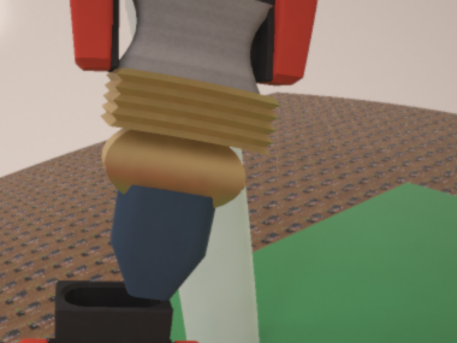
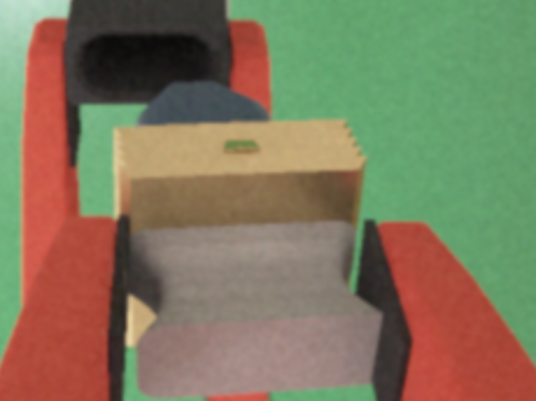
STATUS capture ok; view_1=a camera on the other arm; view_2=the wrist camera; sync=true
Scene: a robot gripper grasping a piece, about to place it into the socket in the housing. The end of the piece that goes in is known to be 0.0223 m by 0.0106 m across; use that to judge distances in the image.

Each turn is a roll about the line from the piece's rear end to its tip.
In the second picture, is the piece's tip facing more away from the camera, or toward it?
away
